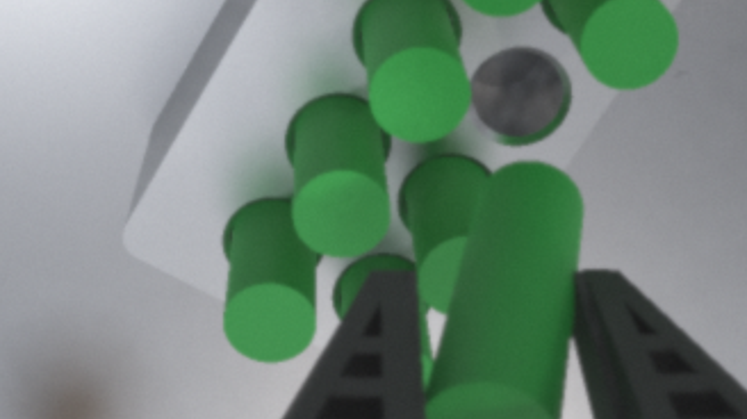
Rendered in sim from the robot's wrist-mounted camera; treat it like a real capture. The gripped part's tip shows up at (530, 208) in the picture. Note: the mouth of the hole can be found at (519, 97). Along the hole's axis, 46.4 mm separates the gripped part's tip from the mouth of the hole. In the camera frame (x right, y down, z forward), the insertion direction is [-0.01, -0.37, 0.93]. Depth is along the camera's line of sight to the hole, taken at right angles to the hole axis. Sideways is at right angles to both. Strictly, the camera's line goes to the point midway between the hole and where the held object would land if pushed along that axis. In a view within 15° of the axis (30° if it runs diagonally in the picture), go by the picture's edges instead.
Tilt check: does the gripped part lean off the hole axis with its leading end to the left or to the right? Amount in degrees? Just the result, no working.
13 degrees right

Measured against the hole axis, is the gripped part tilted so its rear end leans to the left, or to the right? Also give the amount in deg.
13 degrees left

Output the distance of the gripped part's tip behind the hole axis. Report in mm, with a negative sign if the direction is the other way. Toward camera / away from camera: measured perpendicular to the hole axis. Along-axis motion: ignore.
-3.5

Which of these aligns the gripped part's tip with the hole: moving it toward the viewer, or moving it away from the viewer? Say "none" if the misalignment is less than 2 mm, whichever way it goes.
Away

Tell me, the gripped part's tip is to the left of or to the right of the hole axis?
Left

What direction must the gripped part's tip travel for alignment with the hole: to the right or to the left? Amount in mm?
4.6 mm right
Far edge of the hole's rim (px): (533, 136)
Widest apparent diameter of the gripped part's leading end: 108 px
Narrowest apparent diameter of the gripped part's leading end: 95 px
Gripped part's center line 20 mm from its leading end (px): (517, 279)
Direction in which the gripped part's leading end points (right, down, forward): [0.23, -0.38, 0.90]
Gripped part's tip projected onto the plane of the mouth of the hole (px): (488, 89)
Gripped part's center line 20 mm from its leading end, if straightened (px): (553, 278)
